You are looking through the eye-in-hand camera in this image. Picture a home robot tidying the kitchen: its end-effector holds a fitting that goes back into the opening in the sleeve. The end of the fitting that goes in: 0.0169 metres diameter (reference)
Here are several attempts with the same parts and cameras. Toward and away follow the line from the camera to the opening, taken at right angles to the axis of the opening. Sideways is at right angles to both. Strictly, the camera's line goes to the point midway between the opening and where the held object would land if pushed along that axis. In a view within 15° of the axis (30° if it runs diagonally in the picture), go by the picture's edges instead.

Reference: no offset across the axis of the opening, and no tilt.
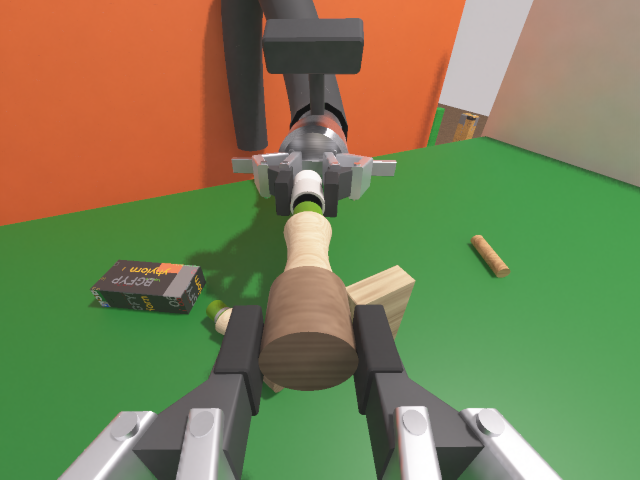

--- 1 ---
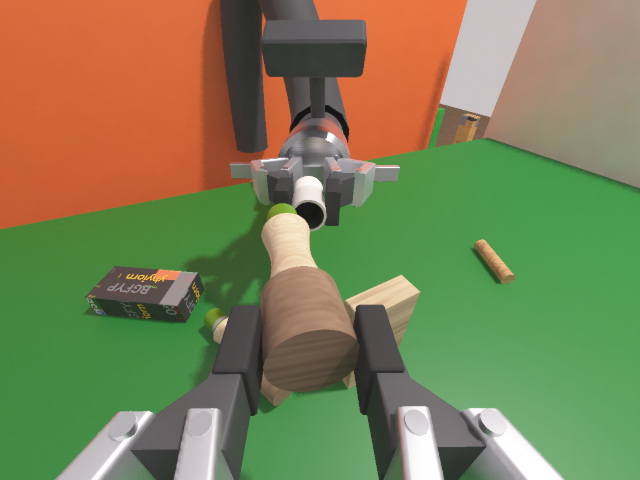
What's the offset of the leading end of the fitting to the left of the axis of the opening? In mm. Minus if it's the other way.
14.9

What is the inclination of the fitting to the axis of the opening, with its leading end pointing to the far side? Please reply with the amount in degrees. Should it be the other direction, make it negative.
1.4
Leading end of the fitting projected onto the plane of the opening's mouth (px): [282, 215]
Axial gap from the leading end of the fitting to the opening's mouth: 1.8 mm

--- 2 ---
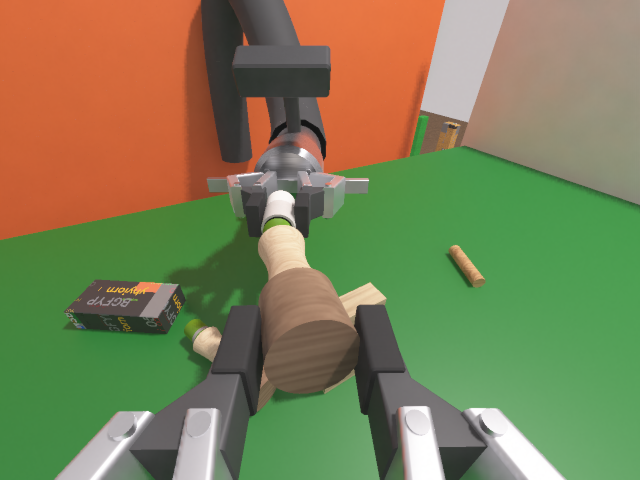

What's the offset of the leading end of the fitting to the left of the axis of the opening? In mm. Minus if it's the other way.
0.5

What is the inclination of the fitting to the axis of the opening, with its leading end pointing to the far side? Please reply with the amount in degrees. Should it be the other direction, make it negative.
7.5
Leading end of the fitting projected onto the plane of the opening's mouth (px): [277, 226]
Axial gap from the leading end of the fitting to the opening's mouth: 6.5 mm

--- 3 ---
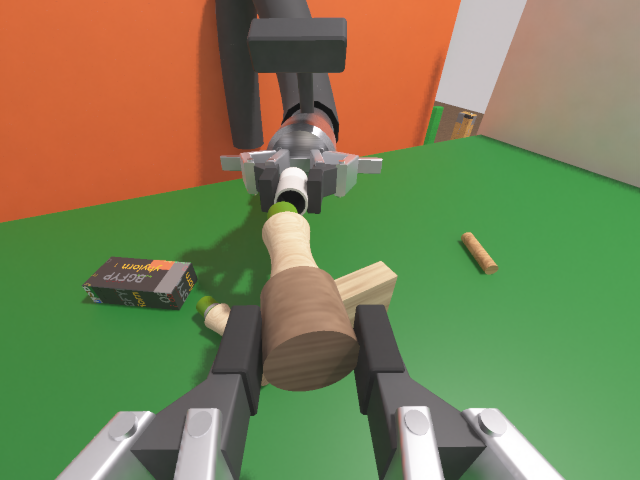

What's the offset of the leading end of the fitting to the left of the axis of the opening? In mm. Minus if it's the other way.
4.0
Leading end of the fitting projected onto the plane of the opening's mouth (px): [284, 203]
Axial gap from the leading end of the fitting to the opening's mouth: 14.2 mm

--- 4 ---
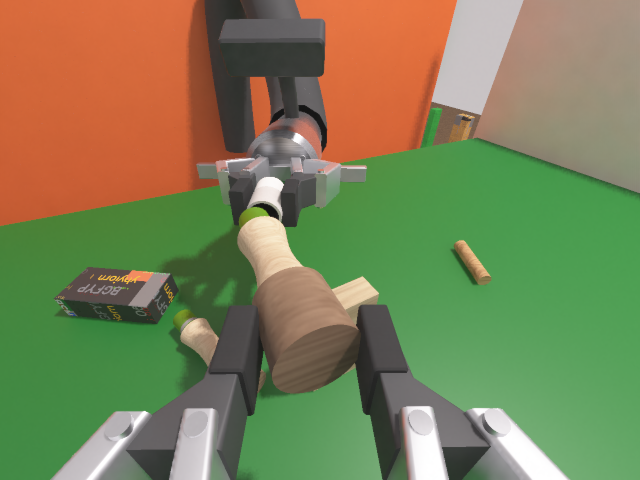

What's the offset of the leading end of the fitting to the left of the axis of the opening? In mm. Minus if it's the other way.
4.3

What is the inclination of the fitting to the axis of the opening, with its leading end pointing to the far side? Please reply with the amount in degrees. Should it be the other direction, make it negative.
8.5
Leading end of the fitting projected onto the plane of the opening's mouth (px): [255, 217]
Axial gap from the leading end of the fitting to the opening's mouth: 4.1 mm

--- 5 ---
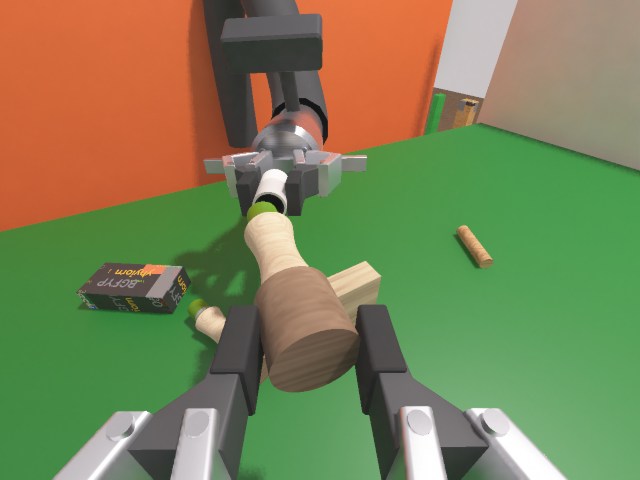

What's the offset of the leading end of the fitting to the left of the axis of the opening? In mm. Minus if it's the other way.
2.9

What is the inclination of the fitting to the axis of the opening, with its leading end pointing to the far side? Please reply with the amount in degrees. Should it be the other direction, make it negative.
5.7
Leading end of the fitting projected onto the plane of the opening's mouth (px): [265, 203]
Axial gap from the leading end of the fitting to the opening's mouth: 14.3 mm

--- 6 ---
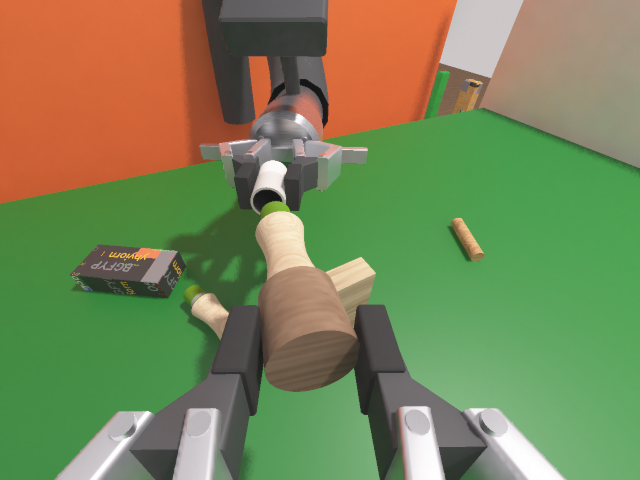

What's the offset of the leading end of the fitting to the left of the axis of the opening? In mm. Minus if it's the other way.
-5.4

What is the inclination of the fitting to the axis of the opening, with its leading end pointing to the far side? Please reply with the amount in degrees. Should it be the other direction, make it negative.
8.3
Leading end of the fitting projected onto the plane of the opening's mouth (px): [277, 202]
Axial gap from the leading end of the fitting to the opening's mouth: 12.8 mm

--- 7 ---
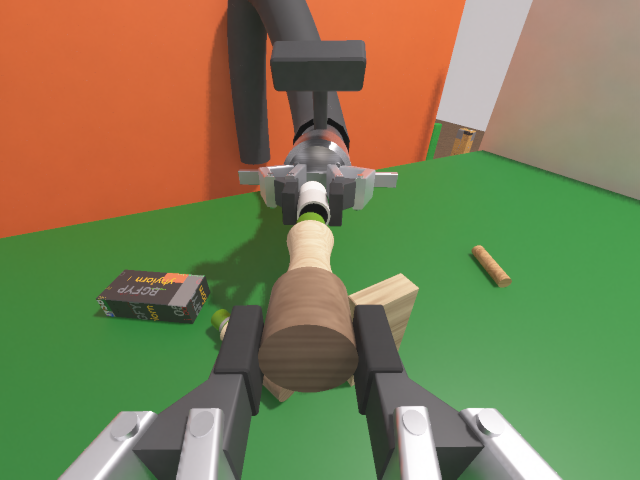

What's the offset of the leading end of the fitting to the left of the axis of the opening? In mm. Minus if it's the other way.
1.9

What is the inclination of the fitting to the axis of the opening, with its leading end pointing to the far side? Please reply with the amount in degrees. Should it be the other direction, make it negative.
2.4
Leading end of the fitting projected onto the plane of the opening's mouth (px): [310, 217]
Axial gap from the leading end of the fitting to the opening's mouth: 11.0 mm
